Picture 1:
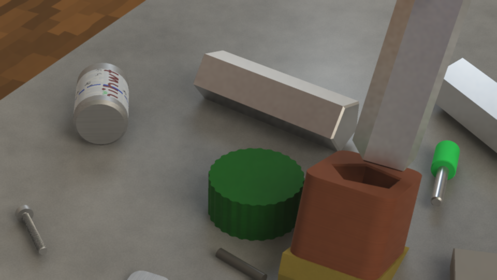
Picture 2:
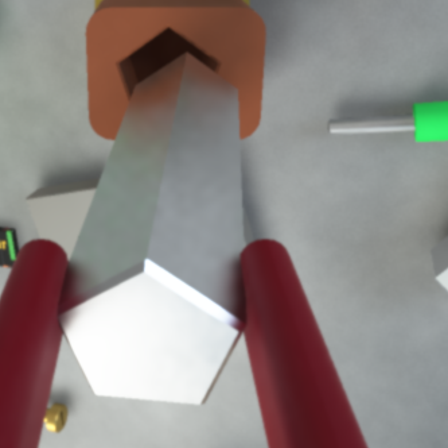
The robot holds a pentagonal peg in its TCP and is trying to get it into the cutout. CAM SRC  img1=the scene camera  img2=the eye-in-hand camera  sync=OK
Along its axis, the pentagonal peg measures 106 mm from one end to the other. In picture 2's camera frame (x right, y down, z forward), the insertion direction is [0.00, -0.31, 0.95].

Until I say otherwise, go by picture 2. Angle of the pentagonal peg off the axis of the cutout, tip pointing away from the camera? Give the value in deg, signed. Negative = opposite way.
-6

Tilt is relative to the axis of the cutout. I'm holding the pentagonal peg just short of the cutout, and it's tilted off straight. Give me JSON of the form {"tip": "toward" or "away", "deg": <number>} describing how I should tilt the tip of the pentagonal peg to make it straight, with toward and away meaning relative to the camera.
{"tip": "away", "deg": 6}

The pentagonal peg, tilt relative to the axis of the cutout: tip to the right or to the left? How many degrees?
right, 8 deg

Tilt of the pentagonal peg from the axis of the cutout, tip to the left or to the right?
right

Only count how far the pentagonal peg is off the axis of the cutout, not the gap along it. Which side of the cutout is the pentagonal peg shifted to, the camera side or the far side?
The far side, 5.6 mm.

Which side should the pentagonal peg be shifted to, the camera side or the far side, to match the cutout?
The camera side, 5.6 mm.

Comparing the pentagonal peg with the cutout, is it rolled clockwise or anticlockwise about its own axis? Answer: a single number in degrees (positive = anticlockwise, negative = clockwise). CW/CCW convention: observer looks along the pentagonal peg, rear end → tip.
0

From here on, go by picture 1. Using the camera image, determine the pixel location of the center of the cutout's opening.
[366, 174]

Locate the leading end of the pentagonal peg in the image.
[383, 155]

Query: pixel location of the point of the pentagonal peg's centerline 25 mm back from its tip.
[397, 112]

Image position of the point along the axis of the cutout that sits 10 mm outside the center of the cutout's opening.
[370, 156]

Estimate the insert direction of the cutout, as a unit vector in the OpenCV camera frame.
[-0.18, 0.94, 0.28]

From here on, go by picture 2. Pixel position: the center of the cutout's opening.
[168, 79]

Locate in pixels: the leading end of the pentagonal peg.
[186, 101]

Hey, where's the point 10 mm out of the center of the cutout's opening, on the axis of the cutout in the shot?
[169, 86]

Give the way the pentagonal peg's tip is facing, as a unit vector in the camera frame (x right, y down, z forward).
[0.12, -0.42, 0.90]

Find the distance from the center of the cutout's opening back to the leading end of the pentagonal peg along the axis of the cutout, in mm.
10.6 mm

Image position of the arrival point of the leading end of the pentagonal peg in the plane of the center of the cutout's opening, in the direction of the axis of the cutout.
[184, 92]

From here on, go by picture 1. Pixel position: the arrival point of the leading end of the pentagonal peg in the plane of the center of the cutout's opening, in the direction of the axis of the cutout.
[378, 174]

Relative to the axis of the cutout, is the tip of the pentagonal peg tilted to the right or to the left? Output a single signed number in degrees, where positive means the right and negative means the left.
-5

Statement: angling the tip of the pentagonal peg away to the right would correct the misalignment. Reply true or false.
true

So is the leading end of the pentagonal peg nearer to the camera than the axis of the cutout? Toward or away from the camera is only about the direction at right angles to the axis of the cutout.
no

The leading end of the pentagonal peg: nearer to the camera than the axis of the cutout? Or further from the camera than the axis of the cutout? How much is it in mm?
further, 4.6 mm
